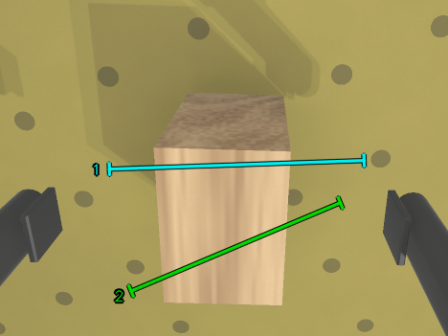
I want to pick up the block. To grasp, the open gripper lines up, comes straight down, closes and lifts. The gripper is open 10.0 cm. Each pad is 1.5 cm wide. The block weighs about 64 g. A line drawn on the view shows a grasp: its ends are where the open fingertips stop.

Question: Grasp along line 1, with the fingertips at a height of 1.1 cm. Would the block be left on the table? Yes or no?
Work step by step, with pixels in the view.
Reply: Open fingertips: (109, 169) and (364, 160)
Way in: clear.
The fingers overlap it by 4.1 cm from their tips.
Width at the pads: 3.8 cm
Once gripped, the pads press on it head-on.
Weight: about 64 g
Center of mass: (230, 187), 0.1 cm horizontally from the middle of where it's gripped
The pads can hold that.
Answer: No
